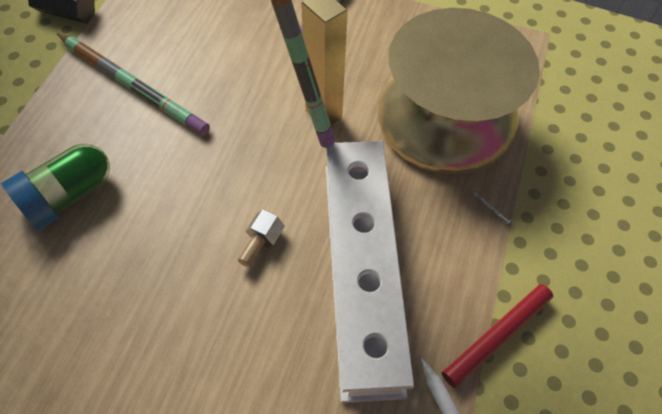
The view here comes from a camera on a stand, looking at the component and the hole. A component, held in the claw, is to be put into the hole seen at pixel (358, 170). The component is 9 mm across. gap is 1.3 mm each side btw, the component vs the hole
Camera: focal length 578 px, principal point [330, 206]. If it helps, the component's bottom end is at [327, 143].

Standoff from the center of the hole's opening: 2.0 mm
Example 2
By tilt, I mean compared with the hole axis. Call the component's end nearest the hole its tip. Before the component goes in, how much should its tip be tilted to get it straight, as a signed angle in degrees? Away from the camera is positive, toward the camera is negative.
+6°
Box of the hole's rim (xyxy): [348, 161, 368, 179]
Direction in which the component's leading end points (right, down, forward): [0.21, 0.58, 0.79]
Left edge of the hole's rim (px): [348, 169]
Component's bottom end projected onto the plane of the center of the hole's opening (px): [327, 145]
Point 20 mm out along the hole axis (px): [360, 149]
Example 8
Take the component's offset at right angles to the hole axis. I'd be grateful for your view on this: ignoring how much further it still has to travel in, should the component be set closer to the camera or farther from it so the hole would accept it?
closer
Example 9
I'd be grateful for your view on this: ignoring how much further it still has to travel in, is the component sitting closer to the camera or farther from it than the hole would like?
farther
